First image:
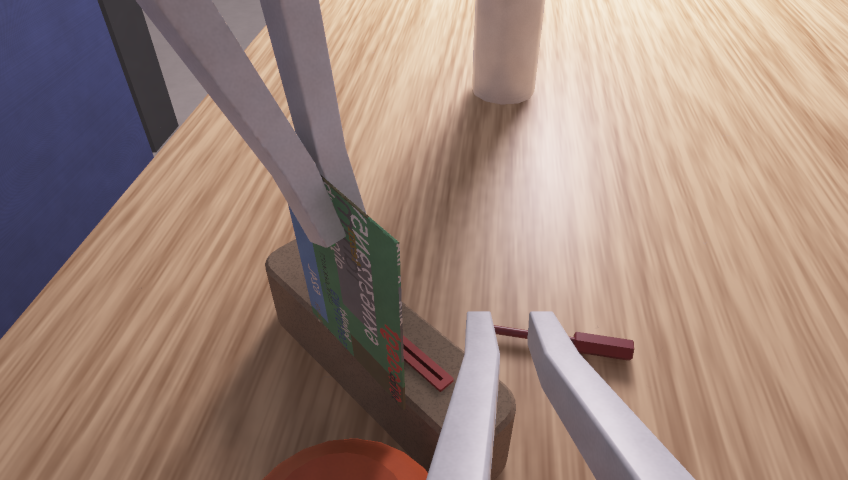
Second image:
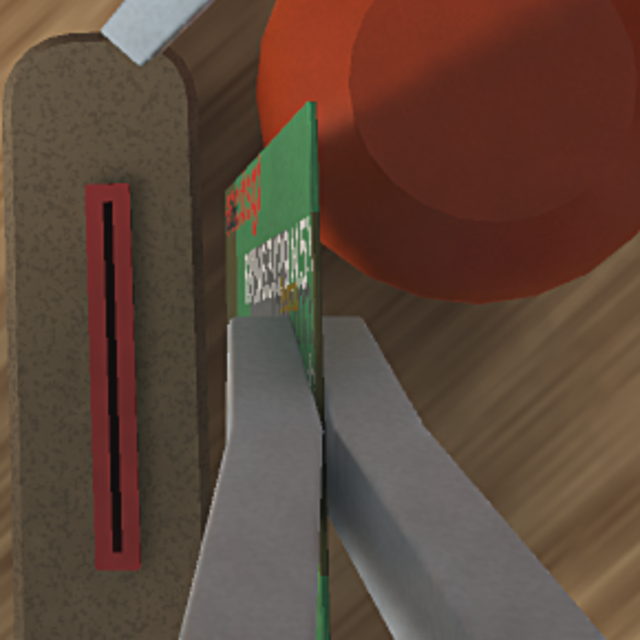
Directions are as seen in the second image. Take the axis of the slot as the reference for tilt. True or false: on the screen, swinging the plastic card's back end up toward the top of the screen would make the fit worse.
True

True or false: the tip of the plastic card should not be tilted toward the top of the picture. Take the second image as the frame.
False

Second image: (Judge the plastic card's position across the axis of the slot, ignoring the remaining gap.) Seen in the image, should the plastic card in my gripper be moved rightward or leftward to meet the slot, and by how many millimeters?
Leftward, 18.3 mm

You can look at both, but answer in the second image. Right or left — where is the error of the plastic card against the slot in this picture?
Right

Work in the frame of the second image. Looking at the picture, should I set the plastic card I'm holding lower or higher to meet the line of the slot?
lower

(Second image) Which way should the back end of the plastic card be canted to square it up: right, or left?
It should be canted left.

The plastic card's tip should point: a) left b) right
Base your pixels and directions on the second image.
b
